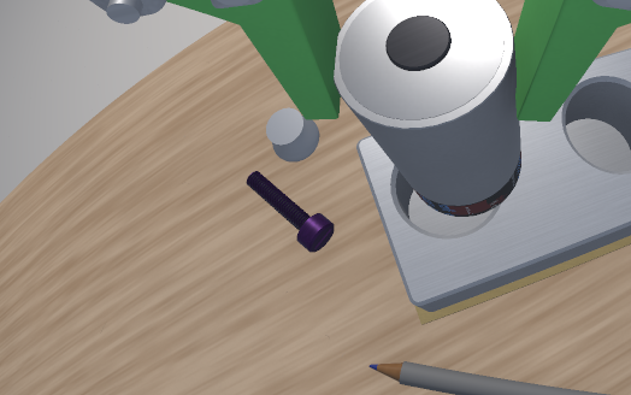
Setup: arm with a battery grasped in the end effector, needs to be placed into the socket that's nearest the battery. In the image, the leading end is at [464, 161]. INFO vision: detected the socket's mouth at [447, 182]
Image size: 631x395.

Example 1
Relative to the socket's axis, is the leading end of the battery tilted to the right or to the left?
Right
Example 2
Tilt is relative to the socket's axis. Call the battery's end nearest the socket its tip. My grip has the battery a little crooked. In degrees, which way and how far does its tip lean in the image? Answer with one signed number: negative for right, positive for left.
-6°
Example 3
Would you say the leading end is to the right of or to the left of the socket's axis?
Right
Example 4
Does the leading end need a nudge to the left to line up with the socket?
Yes
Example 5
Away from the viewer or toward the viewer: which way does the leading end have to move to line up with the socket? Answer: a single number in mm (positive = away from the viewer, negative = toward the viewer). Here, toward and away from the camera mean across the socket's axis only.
-1.1
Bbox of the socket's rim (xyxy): [395, 133, 500, 234]
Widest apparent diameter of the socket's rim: 105 px
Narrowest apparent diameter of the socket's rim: 100 px
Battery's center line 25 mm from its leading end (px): [451, 126]
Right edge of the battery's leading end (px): [520, 153]
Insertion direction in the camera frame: [0.12, 0.16, 0.98]
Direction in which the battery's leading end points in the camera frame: [0.22, 0.16, 0.96]
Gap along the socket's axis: 13.9 mm
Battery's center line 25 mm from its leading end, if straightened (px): [461, 126]
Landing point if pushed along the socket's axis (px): [465, 177]
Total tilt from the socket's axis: 6°
